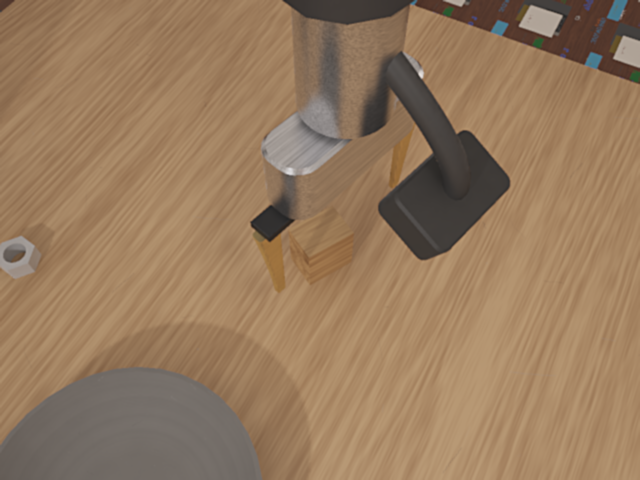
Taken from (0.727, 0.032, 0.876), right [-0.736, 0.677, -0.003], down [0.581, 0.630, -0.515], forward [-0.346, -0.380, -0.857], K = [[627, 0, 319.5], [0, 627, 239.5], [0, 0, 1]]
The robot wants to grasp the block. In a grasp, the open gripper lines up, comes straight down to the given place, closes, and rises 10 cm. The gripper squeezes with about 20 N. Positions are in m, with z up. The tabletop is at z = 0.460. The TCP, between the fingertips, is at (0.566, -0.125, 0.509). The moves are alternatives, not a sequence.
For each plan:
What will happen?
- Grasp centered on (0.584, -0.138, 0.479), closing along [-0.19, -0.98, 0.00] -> It's held firmly, and lifts cleanly.
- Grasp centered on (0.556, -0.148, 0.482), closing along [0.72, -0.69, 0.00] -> It slips out as the fingers close.
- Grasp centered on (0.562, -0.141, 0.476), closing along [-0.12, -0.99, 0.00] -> It's held firmly, and lifts cleanly.
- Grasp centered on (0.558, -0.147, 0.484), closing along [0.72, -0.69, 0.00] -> It slips out as the fingers close.
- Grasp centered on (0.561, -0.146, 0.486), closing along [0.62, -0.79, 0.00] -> It slips out as the fingers close.
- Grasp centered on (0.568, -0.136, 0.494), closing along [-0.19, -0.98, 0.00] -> It's held firmly, and lifts cleanly.
